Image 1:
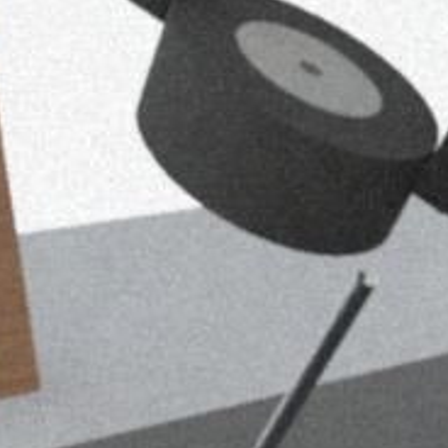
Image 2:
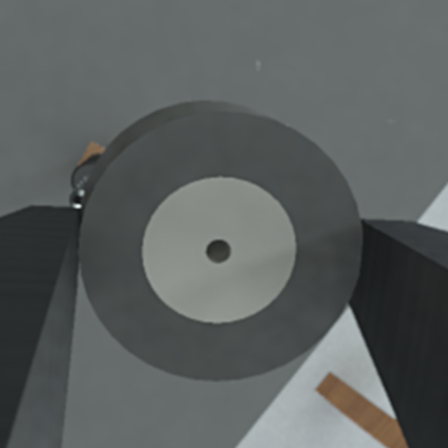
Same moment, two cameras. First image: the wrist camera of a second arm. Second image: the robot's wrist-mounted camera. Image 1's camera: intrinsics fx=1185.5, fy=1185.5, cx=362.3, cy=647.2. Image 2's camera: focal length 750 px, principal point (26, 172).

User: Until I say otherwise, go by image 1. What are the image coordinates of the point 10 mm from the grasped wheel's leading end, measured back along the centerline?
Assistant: (295, 104)

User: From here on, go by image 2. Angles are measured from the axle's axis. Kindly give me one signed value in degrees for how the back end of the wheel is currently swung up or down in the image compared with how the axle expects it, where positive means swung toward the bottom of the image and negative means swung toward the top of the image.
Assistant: +9°

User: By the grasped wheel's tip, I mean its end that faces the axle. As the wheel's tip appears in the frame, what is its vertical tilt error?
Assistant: Tip tilted up

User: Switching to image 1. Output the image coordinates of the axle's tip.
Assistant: (369, 273)

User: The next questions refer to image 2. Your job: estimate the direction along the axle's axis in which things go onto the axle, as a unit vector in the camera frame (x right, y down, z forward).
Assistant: [0.12, -0.05, 0.99]

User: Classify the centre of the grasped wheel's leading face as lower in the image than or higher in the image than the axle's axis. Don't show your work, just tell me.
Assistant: lower

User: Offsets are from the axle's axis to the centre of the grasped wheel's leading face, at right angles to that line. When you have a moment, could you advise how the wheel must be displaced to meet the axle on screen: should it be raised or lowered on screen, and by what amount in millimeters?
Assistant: Raised, 2.9 mm

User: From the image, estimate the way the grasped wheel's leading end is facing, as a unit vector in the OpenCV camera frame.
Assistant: [0.07, -0.20, 0.98]

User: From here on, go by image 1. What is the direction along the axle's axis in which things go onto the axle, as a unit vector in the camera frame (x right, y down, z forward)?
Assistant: [-0.43, 0.48, 0.76]

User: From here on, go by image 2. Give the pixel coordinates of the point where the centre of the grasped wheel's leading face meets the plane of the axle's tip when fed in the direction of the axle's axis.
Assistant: (199, 220)

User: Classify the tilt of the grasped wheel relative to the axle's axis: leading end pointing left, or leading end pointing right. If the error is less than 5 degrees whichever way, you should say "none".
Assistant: none

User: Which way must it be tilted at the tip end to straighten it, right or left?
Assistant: right

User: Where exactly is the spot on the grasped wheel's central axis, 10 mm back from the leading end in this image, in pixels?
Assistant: (212, 240)

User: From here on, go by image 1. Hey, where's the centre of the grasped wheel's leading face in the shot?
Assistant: (266, 171)

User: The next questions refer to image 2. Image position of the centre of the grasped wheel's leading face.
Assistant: (201, 222)

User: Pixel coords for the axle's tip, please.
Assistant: (78, 200)

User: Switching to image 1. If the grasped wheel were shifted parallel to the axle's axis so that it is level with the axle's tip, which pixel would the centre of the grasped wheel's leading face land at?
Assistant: (259, 188)

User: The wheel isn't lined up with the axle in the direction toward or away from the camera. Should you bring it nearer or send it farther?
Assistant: Nearer

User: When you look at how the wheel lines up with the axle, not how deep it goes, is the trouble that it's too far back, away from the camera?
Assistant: Yes
